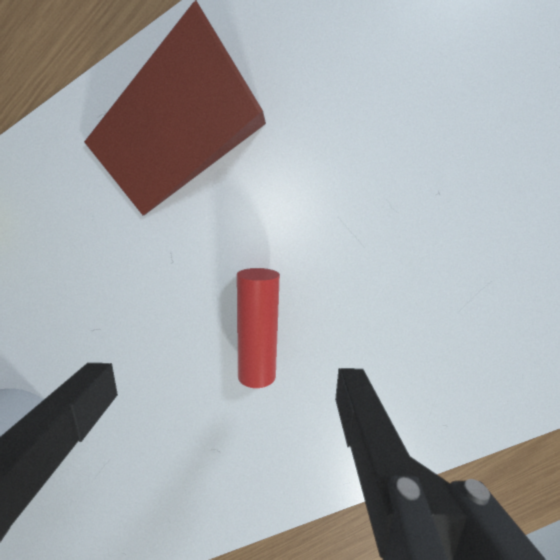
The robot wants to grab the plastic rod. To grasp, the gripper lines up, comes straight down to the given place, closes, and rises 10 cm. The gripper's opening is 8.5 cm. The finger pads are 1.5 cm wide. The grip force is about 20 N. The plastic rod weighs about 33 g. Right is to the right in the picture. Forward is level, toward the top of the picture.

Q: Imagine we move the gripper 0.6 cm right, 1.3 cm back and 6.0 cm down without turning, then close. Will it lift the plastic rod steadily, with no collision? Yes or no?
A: No

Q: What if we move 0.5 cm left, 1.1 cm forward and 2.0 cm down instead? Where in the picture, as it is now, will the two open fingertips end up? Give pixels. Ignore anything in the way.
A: [124, 329] and [318, 333]

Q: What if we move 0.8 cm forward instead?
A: [111, 361] and [337, 366]
